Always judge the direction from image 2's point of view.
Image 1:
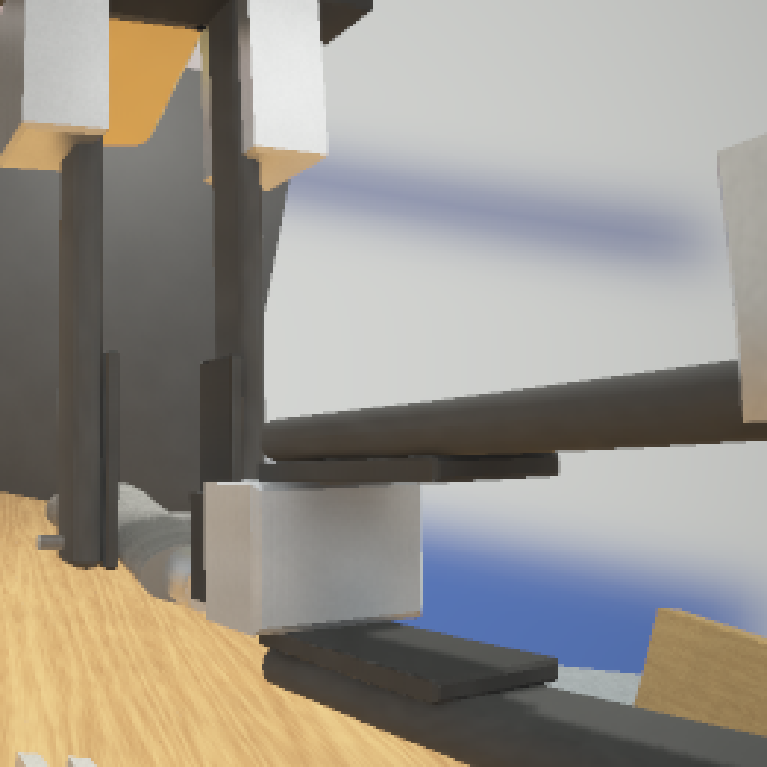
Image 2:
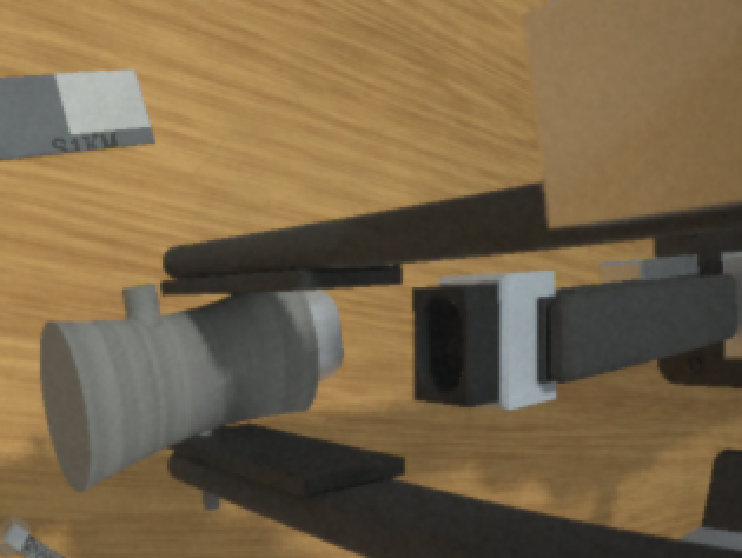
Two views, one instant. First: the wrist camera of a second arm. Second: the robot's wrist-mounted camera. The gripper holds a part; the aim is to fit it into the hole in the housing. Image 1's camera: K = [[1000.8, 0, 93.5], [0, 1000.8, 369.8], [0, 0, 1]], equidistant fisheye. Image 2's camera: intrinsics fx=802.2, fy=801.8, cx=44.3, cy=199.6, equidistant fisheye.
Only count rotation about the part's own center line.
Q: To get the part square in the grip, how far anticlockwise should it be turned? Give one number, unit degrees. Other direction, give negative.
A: -1
